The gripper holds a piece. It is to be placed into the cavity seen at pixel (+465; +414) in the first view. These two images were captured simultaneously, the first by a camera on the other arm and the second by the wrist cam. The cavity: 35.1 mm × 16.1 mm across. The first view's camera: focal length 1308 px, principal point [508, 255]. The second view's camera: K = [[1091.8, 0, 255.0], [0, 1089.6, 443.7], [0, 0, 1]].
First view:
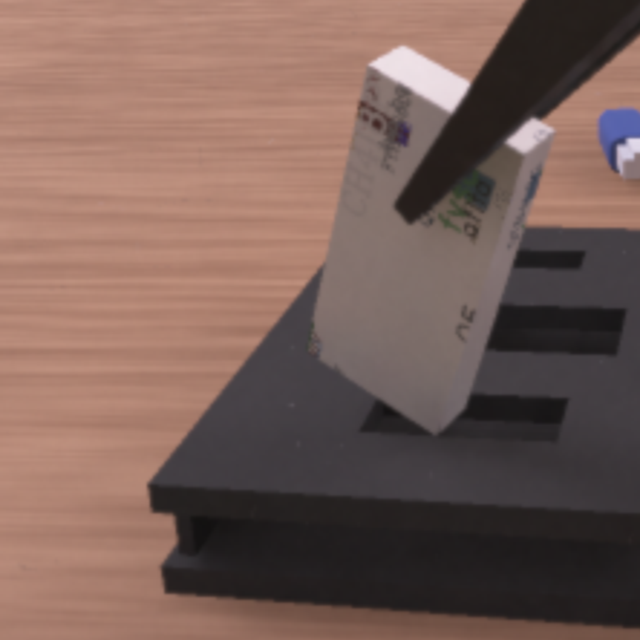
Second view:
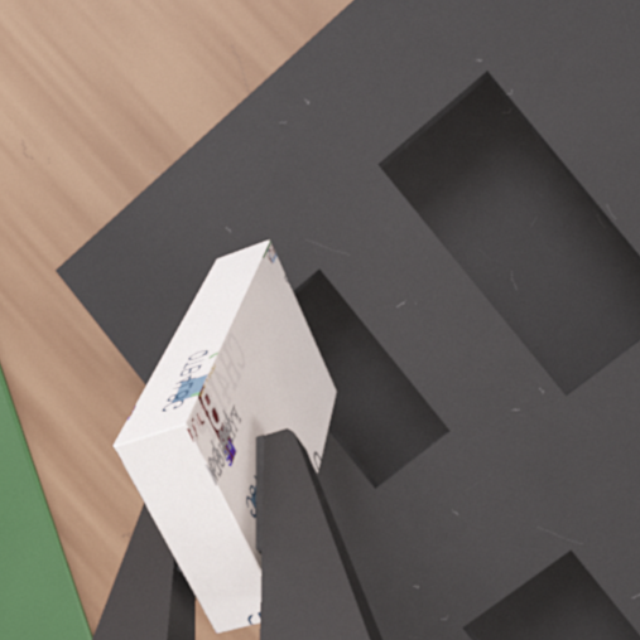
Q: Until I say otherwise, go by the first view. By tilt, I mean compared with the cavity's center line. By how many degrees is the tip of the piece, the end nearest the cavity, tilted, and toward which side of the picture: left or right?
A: 15° to the left
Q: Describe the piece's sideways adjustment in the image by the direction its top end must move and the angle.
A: Left, 15°
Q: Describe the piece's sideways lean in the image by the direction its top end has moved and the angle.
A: Right, 15°
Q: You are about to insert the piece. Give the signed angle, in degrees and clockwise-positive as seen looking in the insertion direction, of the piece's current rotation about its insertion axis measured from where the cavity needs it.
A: +20°
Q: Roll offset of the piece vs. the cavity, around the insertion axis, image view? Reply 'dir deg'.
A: cw 20
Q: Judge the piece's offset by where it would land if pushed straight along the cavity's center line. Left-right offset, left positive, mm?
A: 13.8 mm
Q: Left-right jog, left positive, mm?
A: -13.8 mm
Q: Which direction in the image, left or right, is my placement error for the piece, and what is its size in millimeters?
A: Left, 13.8 mm
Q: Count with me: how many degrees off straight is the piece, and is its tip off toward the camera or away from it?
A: 19 degrees, away from the camera.
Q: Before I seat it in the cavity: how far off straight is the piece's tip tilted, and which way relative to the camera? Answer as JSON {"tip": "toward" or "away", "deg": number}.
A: {"tip": "away", "deg": 19}
